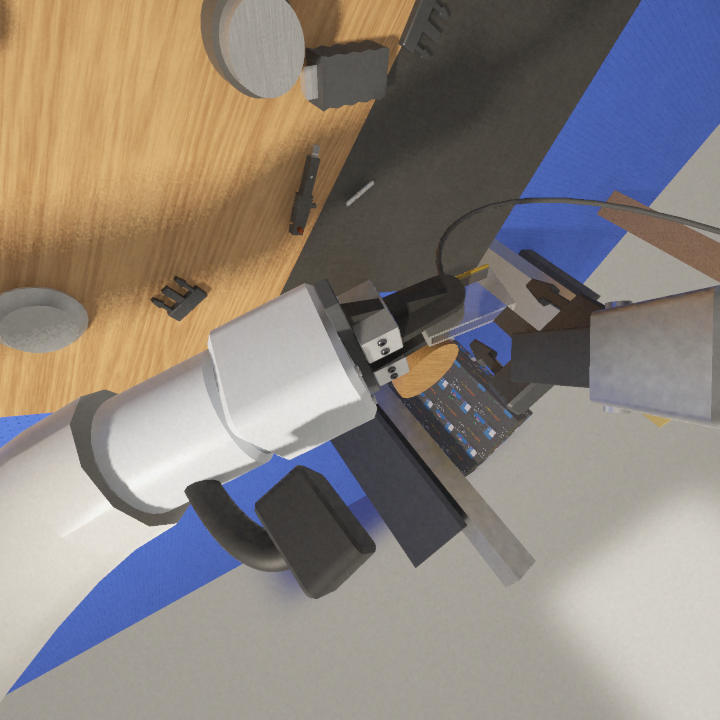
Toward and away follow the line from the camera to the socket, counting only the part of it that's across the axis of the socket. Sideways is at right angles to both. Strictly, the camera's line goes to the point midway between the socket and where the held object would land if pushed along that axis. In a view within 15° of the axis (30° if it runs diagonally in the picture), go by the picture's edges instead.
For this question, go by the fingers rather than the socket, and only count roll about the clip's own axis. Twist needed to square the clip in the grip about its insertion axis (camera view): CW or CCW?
CCW
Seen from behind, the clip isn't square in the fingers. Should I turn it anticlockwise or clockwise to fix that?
anticlockwise
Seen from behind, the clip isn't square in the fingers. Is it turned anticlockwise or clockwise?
clockwise
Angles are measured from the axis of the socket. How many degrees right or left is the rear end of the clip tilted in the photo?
9° right.
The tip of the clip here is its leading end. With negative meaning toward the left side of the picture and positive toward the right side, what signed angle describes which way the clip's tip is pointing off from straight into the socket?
-9°
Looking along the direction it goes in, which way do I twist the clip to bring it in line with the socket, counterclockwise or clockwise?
Twist it 34° clockwise.
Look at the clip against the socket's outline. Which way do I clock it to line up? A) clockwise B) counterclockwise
A
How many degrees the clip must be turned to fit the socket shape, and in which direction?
34° clockwise
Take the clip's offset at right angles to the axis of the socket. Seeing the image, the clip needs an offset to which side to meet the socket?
The left
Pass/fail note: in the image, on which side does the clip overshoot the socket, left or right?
Right
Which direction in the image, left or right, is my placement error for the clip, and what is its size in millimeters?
Right, 12 mm
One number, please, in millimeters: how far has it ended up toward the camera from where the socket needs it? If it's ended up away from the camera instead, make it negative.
+13 mm
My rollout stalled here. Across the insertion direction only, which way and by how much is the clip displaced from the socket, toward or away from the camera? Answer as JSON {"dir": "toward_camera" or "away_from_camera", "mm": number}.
{"dir": "toward_camera", "mm": 13}
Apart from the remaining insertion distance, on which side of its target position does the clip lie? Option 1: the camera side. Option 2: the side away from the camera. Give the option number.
1
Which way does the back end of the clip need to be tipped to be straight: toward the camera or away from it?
The back end needs to be tipped away from the camera.
